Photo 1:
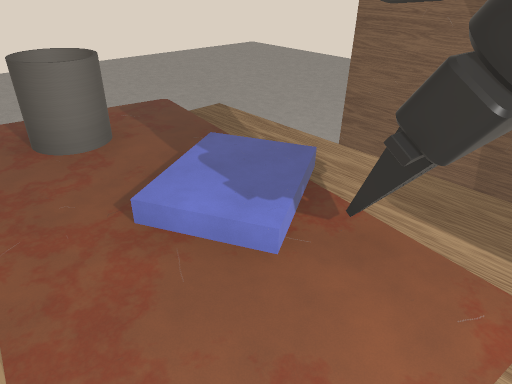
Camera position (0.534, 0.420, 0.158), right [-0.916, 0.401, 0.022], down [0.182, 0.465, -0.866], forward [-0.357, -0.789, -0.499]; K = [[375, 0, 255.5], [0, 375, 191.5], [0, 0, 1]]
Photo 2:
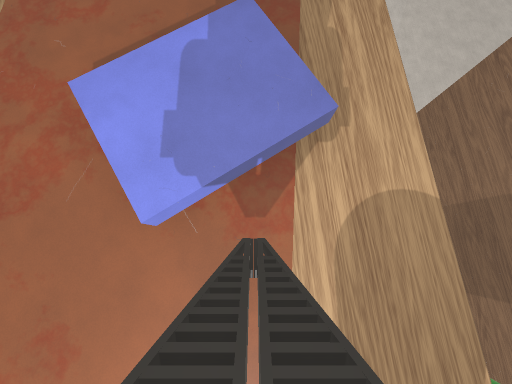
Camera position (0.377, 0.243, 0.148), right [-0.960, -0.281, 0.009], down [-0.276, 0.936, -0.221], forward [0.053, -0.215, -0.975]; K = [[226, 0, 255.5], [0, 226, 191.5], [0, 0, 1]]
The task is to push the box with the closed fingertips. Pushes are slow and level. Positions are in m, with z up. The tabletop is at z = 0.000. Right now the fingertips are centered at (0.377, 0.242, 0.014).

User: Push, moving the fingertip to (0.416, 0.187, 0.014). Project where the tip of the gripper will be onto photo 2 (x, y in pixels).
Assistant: (219, 140)

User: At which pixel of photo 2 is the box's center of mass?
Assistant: (205, 103)

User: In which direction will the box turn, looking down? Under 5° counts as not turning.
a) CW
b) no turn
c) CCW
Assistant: b

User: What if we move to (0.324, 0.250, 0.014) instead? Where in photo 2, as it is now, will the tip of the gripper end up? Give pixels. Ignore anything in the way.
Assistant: (340, 282)

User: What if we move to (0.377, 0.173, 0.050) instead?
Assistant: (293, 102)

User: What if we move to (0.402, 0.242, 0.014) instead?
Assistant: (212, 229)
